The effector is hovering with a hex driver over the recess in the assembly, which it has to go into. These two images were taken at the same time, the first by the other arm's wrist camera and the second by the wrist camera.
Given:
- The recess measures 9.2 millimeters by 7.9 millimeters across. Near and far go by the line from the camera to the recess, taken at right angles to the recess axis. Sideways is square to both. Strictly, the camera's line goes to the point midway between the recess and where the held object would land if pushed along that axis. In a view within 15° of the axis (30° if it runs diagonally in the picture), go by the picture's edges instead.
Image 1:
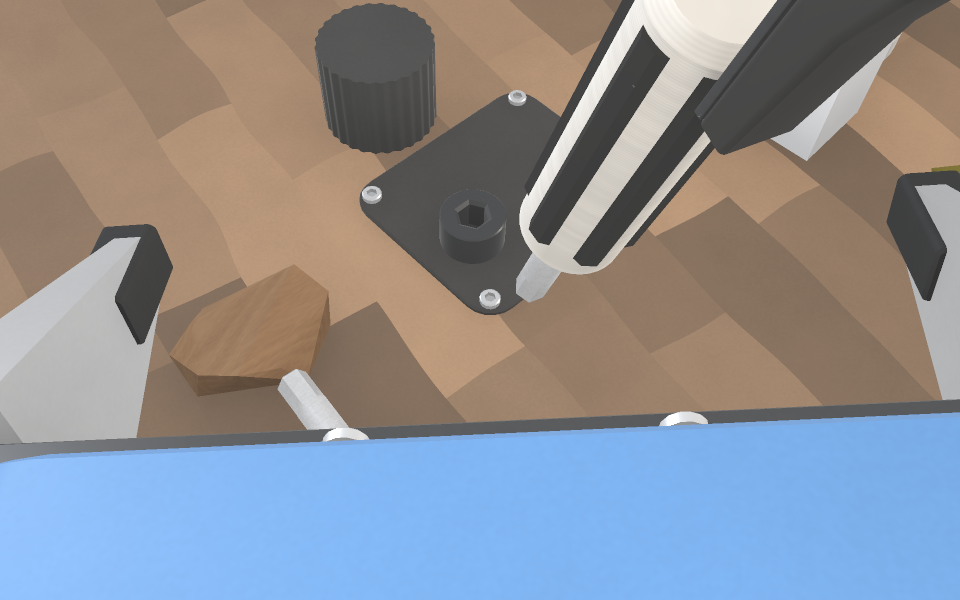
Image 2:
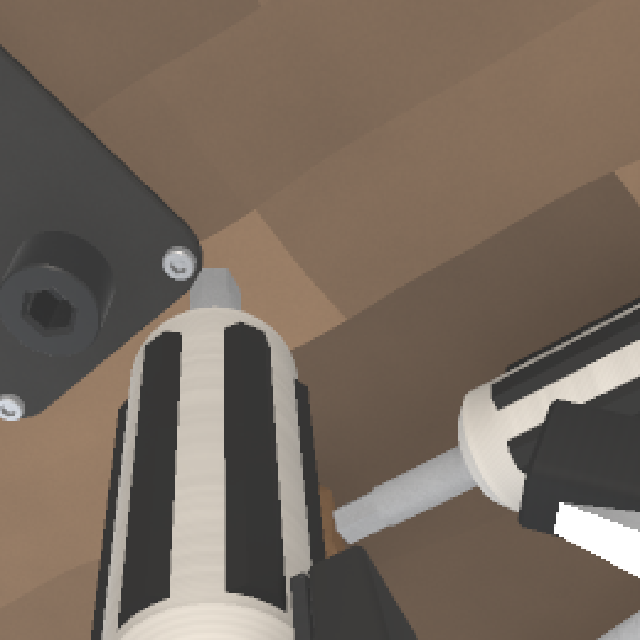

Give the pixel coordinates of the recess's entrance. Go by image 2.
[48, 312]
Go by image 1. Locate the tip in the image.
[529, 288]
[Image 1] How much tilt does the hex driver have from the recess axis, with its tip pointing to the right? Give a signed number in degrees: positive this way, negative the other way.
-12
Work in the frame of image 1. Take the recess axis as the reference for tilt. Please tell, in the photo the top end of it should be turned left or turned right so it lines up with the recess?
left
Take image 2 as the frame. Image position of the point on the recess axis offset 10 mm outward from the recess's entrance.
[34, 345]
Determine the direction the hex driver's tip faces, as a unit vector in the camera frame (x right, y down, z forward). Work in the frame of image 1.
[-0.22, 0.39, 0.90]
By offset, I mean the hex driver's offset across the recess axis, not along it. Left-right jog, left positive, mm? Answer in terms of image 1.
16.7 mm
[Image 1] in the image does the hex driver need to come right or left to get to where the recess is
left
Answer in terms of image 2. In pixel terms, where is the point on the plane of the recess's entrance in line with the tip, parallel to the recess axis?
[226, 252]
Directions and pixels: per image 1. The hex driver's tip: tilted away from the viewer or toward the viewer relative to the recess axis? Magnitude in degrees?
away, 10°
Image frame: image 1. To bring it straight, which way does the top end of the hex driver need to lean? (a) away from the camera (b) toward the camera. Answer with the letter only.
a
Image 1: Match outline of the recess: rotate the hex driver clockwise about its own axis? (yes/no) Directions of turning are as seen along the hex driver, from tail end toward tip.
no
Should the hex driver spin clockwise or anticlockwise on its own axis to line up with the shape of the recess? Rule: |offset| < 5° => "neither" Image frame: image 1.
anticlockwise
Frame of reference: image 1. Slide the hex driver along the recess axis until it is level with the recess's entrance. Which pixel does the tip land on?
[526, 311]
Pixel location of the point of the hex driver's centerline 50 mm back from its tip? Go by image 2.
[214, 432]
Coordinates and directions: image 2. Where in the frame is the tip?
[215, 288]
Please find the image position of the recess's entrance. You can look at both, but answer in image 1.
[472, 214]
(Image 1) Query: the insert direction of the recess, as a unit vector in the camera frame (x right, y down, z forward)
[-0.02, 0.56, 0.83]
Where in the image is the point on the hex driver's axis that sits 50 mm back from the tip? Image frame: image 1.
[592, 194]
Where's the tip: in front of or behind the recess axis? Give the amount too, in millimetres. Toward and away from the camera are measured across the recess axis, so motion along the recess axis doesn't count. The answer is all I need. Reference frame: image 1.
in front, 32.3 mm
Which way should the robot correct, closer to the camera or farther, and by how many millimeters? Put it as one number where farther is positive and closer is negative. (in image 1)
+32.3 mm
